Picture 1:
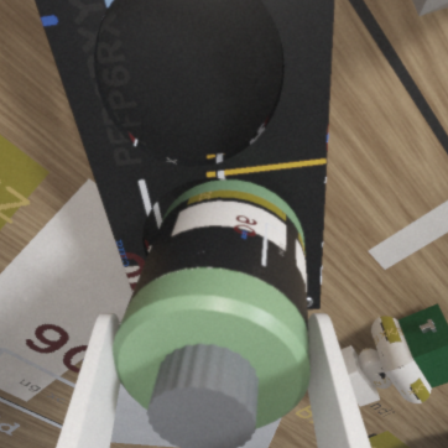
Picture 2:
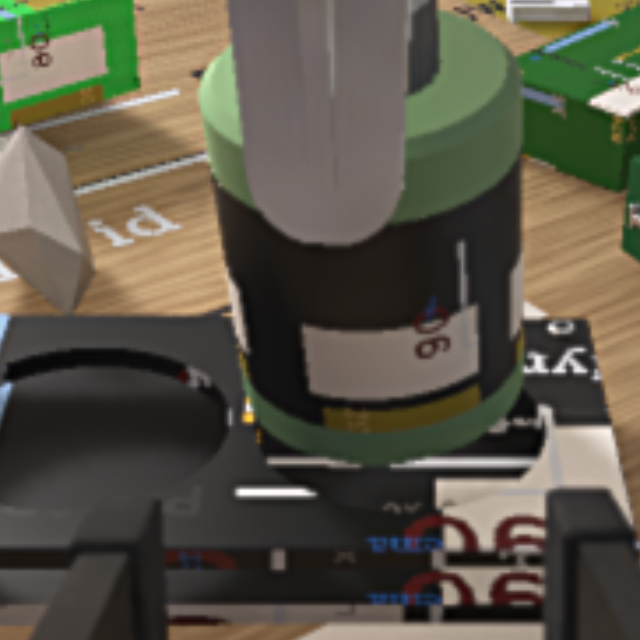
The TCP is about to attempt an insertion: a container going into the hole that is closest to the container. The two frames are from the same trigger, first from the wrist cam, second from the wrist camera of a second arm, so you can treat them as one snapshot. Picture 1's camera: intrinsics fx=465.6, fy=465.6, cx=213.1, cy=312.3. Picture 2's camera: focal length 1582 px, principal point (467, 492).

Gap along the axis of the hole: 5.0 mm
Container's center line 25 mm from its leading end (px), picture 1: (222, 293)

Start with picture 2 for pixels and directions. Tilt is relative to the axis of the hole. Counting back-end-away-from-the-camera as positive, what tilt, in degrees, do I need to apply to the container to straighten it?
7 degrees

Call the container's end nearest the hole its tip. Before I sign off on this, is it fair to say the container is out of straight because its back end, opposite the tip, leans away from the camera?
No
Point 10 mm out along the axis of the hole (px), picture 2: (402, 373)

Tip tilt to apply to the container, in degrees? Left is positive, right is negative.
+4°

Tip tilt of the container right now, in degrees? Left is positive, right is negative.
-4°

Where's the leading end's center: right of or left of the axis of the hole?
Left

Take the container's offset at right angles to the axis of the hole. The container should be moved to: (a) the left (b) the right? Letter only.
b
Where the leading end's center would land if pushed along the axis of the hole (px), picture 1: (230, 235)
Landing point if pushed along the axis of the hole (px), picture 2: (385, 406)
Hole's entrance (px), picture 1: (214, 244)
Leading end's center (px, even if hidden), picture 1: (231, 244)

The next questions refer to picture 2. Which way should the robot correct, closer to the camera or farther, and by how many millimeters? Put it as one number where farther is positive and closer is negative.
-5.4 mm
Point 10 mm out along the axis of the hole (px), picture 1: (215, 262)
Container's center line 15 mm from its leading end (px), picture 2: (379, 308)
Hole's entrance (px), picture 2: (401, 424)
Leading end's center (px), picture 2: (385, 381)

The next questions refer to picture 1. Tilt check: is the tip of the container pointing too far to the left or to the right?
right

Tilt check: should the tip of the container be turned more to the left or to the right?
left
